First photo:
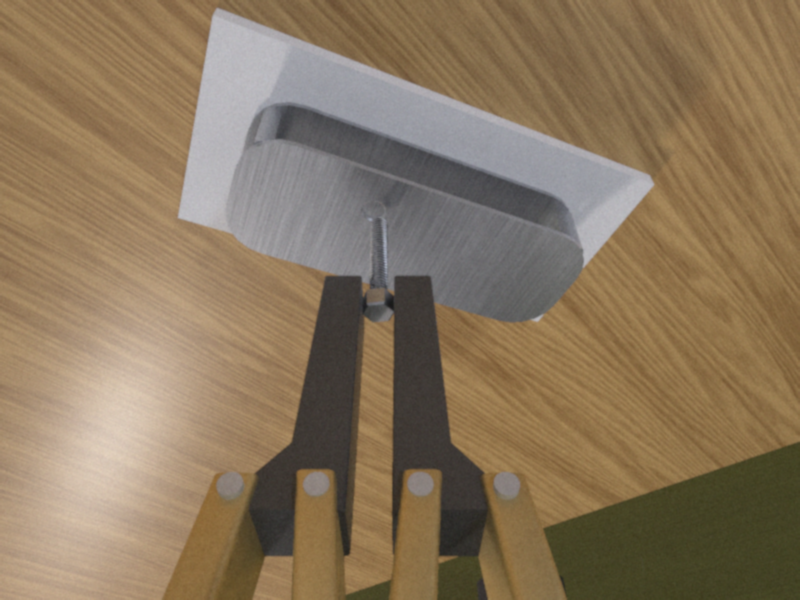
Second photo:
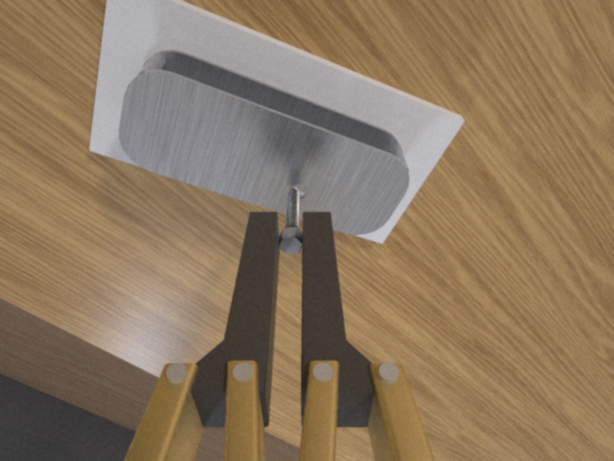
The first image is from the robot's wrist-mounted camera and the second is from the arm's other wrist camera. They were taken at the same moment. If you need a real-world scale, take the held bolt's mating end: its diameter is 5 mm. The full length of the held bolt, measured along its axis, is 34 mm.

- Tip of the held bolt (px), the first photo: (379, 223)
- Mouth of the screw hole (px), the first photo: (373, 211)
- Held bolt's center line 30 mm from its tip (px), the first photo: (378, 301)
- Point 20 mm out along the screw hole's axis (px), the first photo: (371, 257)
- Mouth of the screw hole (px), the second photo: (298, 192)
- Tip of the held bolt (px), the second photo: (294, 192)
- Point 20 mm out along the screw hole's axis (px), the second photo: (298, 223)
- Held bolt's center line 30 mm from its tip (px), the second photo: (291, 238)
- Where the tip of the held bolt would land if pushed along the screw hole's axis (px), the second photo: (294, 188)
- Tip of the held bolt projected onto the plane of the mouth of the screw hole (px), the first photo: (379, 216)
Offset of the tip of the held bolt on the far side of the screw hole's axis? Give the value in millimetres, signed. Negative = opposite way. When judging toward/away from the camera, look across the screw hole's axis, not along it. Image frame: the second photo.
-2
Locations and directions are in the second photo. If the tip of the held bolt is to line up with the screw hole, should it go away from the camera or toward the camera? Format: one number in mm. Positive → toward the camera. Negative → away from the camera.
-2
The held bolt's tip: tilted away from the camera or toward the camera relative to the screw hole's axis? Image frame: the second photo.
Away
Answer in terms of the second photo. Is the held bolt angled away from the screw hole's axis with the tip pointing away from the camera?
Yes
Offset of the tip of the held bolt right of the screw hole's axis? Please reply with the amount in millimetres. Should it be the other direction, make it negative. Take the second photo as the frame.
-2
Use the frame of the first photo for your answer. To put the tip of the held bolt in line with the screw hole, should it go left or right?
Left
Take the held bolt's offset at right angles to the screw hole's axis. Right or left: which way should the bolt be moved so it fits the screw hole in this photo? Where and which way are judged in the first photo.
left
